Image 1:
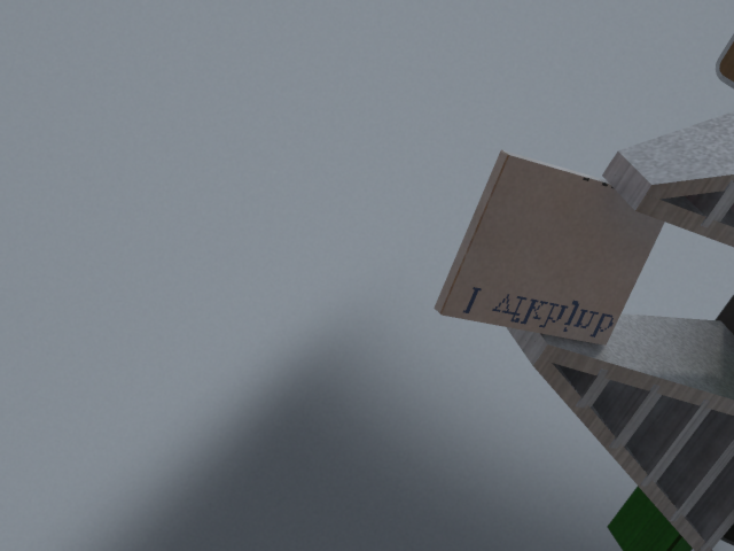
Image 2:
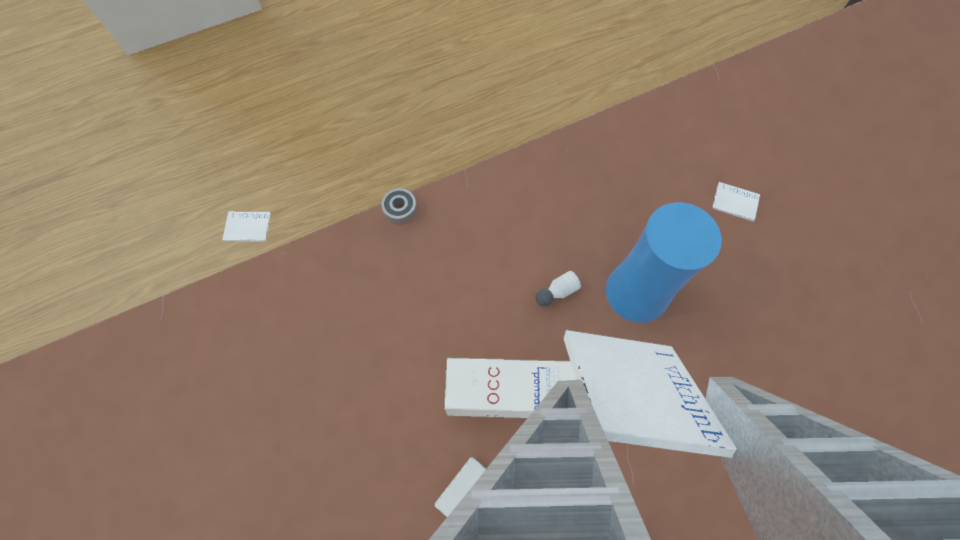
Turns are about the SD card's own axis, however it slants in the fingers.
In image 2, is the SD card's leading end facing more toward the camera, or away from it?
away

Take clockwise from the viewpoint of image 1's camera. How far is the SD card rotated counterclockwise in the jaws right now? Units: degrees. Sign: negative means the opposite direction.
11

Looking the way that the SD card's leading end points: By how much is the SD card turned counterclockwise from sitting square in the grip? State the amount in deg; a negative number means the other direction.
-11

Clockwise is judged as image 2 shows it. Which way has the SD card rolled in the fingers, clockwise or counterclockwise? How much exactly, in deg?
clockwise, 11°

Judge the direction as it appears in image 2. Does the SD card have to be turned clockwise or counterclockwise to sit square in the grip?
counterclockwise
